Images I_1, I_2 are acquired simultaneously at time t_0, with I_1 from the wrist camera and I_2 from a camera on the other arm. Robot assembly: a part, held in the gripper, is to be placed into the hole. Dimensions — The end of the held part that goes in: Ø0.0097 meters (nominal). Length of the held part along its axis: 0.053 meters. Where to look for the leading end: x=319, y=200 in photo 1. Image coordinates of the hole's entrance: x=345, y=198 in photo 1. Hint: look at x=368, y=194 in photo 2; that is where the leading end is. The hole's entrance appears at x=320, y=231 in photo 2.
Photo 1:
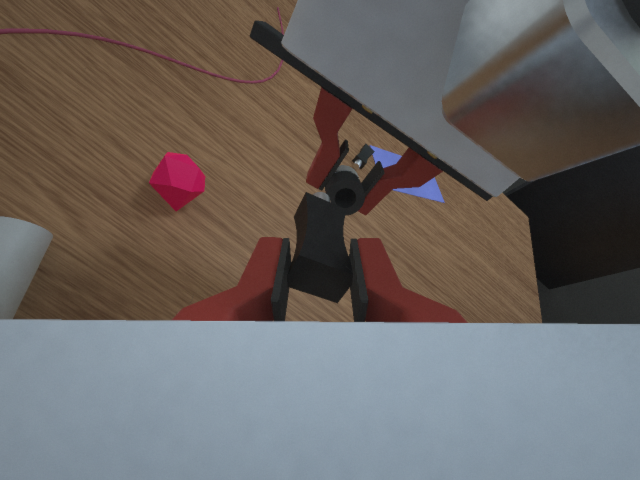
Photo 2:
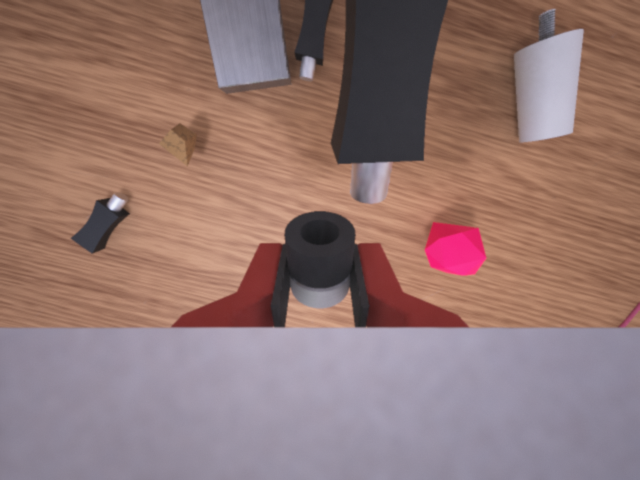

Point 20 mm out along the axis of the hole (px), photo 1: x=349, y=217
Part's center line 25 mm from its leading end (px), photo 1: x=319, y=230
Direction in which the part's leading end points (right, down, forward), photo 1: [0.00, -0.58, 0.82]
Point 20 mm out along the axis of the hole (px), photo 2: x=320, y=164
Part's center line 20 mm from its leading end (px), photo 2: x=378, y=113
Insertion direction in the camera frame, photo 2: [0.00, 0.75, 0.66]
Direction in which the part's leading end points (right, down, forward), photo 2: [0.00, 0.77, 0.64]
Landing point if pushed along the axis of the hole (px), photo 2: x=364, y=222
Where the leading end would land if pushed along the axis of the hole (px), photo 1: x=319, y=192

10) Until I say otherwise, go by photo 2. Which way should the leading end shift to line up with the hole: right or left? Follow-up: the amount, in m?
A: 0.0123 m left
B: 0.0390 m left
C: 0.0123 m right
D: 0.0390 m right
A

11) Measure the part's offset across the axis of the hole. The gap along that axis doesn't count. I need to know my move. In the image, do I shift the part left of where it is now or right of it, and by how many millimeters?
Left of it, 12.3 mm

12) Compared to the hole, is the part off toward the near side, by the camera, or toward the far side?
Toward the far side, 5.4 mm.

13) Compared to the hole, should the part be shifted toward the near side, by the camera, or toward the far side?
Toward the near side, 5.4 mm.

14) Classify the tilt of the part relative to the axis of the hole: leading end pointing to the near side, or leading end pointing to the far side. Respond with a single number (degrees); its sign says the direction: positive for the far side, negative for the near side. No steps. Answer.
-2

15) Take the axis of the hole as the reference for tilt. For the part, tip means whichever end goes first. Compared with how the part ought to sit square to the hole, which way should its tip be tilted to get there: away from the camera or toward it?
Away from the camera
